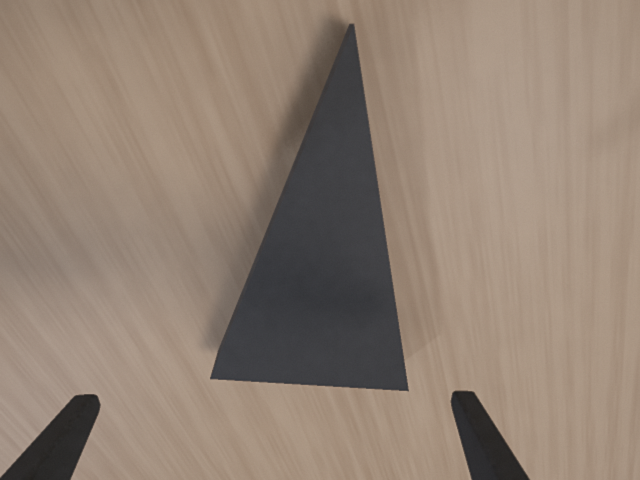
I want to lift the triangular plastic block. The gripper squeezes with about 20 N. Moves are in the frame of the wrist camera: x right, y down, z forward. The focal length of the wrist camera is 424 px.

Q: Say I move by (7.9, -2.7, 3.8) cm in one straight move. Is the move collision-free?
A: No.
